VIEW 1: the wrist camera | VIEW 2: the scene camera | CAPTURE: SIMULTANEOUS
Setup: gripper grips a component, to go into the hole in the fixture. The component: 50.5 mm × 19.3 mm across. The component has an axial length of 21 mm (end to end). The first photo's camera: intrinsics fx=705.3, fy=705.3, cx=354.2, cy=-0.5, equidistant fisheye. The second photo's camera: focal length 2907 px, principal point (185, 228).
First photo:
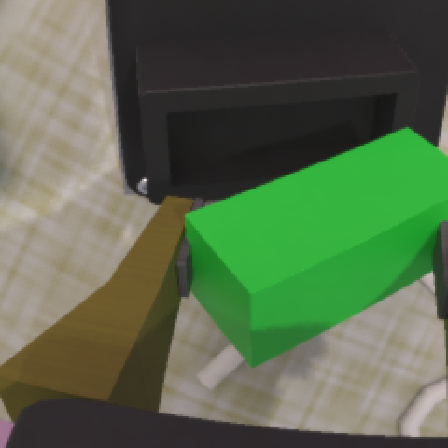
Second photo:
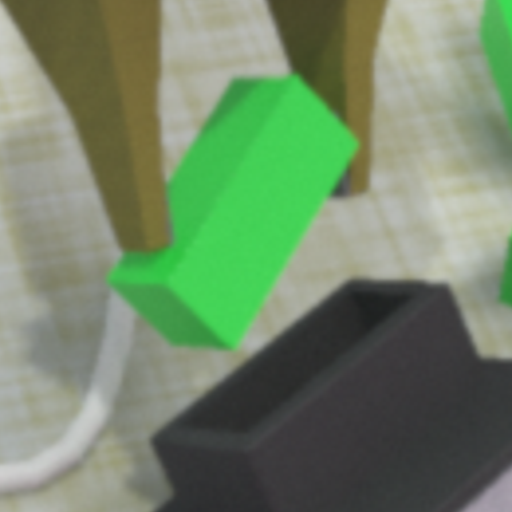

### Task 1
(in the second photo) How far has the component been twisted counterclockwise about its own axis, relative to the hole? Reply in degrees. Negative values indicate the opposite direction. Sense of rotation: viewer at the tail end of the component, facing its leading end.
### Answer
0
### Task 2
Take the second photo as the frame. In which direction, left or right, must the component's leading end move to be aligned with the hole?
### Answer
Left
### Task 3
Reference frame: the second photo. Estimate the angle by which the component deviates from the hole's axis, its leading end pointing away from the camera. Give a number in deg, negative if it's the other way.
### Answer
13
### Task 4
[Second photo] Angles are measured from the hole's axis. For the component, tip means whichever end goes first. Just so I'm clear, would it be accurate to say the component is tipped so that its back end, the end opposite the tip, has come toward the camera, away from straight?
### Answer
Yes
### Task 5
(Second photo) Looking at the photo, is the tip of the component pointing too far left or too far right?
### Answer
It's pointing too far right.
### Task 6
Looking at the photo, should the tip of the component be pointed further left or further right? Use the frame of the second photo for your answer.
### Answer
It should be pointed further left.
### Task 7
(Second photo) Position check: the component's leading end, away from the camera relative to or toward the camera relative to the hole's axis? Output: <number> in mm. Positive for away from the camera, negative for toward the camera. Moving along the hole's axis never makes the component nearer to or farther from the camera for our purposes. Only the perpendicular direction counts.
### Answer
-1.3
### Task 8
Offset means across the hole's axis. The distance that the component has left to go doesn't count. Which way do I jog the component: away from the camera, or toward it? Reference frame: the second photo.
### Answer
away
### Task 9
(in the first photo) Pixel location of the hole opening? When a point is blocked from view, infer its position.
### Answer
(284, 141)
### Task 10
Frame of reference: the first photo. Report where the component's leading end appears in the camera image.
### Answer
(304, 207)
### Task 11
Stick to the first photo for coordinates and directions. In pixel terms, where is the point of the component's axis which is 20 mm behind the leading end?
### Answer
(371, 269)
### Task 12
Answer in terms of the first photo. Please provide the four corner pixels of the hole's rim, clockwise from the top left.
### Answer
(166, 112), (397, 93), (387, 164), (171, 187)
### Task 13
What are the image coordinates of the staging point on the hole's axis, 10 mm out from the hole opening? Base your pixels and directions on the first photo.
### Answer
(294, 168)
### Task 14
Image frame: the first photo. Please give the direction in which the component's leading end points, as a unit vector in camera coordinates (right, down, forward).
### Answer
[-0.63, -0.37, 0.69]
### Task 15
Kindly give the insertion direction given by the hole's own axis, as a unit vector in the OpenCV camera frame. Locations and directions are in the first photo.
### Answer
[-0.29, -0.42, 0.86]
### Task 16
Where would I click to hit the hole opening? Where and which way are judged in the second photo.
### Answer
(299, 359)
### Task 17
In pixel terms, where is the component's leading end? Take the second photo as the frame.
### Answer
(266, 244)
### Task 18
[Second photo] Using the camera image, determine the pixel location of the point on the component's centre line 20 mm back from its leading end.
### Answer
(203, 180)
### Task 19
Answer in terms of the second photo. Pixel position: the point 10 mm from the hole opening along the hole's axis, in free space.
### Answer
(280, 316)
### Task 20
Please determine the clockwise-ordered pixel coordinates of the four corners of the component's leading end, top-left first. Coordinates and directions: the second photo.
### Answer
(295, 144), (359, 143), (235, 351), (172, 346)
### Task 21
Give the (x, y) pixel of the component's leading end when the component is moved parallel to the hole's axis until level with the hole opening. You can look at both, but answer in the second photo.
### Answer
(315, 355)
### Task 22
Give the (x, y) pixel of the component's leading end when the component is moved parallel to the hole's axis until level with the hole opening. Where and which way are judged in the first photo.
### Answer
(276, 131)
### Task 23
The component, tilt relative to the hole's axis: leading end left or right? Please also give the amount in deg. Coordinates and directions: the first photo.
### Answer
Left, 21°
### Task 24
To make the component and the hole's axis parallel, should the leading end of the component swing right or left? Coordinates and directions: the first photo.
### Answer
Right
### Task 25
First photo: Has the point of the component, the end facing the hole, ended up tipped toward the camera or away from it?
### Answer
Toward the camera
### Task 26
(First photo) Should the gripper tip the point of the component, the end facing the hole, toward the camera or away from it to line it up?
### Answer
Away from it
